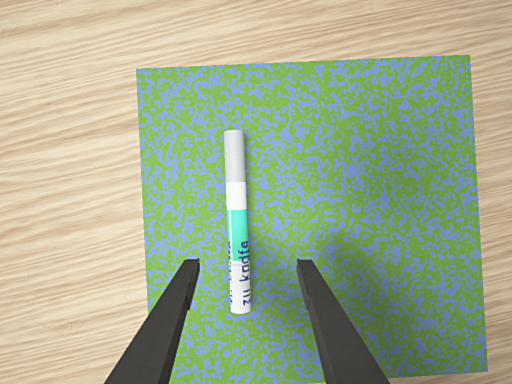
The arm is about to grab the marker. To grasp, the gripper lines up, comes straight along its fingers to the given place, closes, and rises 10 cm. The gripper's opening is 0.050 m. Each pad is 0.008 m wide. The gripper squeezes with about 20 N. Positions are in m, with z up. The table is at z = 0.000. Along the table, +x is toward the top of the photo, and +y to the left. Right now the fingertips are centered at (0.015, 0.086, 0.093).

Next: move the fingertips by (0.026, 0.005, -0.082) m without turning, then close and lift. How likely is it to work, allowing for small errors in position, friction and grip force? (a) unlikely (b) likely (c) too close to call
c

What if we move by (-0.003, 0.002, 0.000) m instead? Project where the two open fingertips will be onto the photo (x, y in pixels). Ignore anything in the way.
(195, 269) and (292, 269)

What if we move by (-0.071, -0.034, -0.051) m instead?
(261, 352) and (335, 352)
